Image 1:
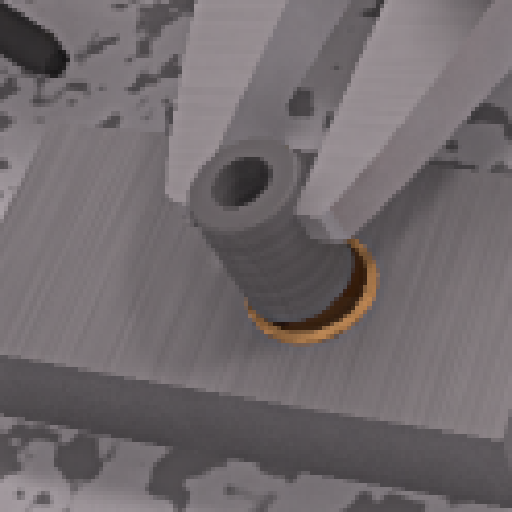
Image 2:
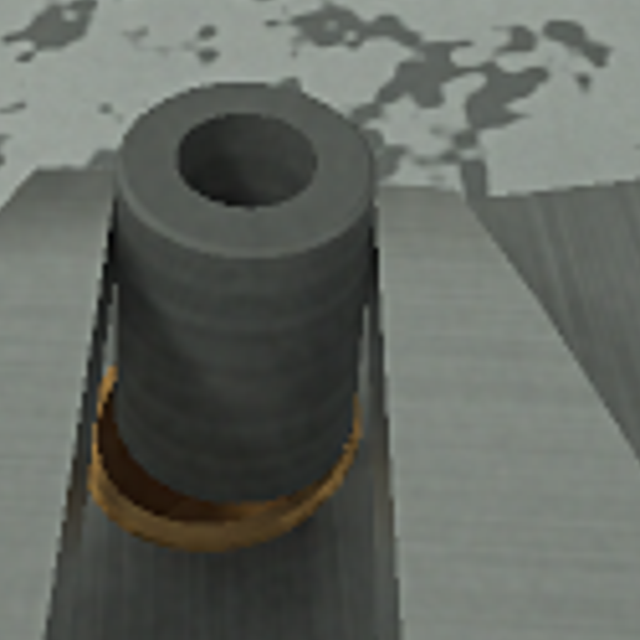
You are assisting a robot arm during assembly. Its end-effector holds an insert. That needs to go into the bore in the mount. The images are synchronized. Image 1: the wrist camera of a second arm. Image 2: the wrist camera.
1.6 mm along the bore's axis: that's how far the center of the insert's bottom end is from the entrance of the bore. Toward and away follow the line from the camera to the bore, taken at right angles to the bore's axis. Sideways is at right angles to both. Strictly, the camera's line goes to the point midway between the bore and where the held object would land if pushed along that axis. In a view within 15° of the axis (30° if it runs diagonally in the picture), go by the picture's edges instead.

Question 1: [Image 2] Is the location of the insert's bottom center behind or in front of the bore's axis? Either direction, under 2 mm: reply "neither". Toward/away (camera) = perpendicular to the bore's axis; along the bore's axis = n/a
neither

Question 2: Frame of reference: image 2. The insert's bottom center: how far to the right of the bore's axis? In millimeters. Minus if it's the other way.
1.5

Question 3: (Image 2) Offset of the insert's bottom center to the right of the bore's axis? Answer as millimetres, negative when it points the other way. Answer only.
1.5

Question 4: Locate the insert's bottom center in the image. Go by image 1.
[299, 275]

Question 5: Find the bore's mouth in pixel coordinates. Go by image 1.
[309, 282]

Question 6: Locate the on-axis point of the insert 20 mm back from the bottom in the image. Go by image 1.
[252, 199]

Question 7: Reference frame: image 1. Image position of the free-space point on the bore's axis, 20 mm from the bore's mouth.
[281, 210]

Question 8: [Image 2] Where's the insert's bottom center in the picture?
[234, 402]

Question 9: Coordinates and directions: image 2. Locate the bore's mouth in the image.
[218, 418]

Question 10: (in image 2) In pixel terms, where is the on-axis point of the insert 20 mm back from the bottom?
[244, 205]

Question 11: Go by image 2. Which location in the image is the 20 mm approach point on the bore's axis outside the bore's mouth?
[183, 225]

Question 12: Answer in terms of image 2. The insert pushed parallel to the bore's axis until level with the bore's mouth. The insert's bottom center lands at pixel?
[237, 417]

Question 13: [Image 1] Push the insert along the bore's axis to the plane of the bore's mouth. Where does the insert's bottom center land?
[301, 280]

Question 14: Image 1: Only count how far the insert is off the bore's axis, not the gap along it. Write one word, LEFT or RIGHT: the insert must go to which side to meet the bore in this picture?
RIGHT

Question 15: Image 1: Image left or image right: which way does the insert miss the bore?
Image left
